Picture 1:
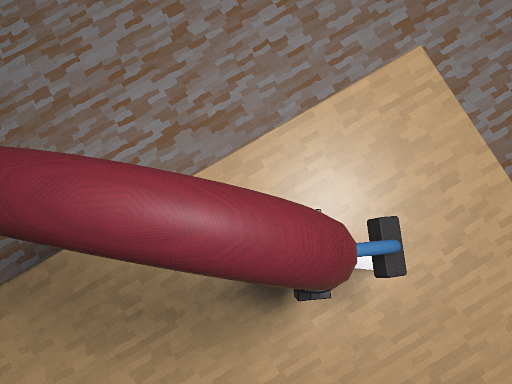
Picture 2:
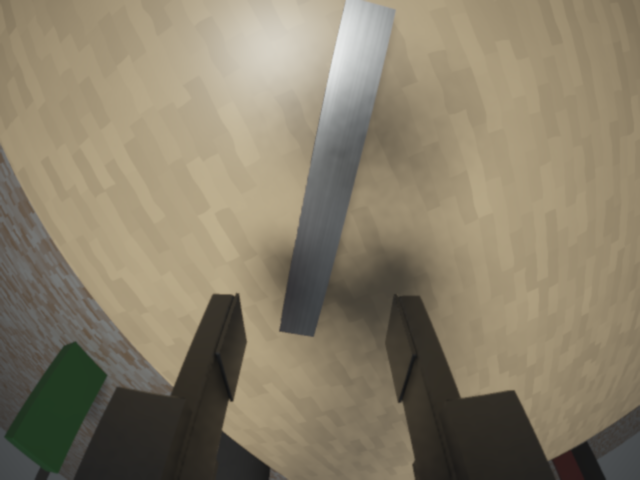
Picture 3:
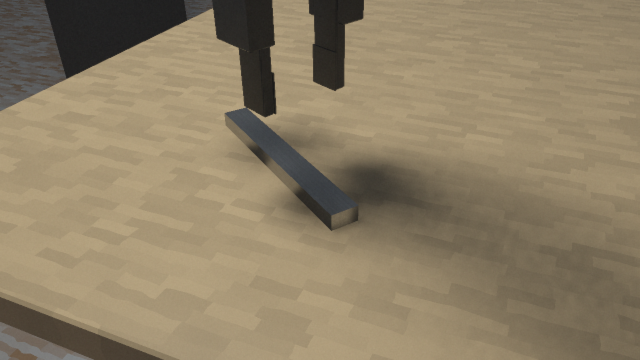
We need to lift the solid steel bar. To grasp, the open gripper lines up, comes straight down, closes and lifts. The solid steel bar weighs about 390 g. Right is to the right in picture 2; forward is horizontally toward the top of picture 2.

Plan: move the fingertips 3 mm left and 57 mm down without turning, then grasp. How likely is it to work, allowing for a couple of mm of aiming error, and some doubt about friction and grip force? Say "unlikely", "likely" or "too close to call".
too close to call

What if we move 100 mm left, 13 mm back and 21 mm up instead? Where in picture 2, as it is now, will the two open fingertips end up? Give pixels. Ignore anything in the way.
(33, 350) and (119, 371)

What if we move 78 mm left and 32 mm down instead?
(111, 267) and (203, 271)
